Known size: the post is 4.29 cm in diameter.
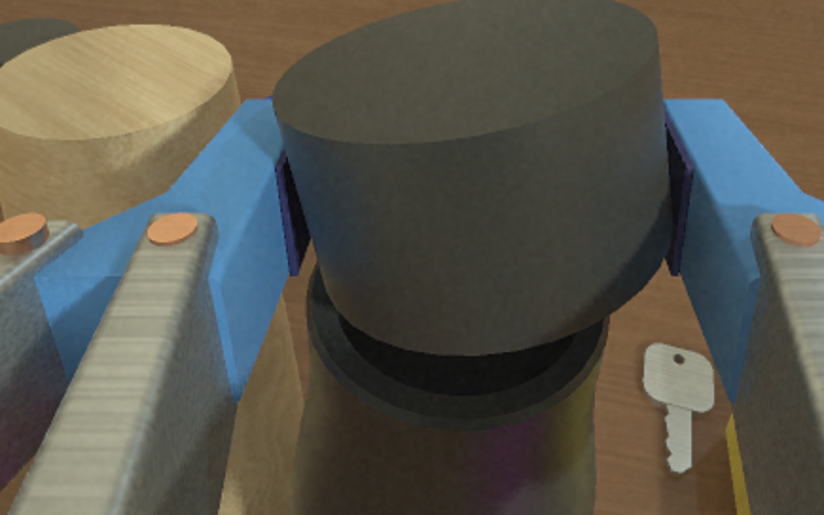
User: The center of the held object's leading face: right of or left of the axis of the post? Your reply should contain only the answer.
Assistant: right

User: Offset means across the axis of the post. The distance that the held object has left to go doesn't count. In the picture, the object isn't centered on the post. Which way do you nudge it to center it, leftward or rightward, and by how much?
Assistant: Leftward, 4 mm

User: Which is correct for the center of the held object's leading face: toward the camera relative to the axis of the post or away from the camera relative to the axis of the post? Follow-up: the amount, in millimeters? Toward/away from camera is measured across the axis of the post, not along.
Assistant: away, 2 mm

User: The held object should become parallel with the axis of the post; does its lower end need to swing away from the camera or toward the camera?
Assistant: away

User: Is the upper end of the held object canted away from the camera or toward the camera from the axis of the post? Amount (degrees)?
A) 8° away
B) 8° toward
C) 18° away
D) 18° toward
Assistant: A

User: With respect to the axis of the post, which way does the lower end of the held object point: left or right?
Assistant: right

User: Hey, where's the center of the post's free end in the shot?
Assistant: [460, 283]

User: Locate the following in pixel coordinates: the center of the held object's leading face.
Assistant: [495, 225]

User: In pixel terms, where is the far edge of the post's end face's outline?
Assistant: [471, 189]

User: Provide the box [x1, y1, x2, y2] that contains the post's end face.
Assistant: [311, 189, 603, 418]

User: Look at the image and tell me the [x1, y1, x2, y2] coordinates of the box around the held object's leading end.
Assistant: [324, 142, 671, 357]

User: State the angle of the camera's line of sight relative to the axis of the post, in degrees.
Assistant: 43°

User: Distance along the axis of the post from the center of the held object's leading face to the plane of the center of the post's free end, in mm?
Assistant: 9 mm

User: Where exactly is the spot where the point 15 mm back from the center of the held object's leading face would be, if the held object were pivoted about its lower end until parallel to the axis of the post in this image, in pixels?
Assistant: [504, 137]

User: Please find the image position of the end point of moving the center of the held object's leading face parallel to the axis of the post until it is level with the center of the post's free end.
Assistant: [490, 274]
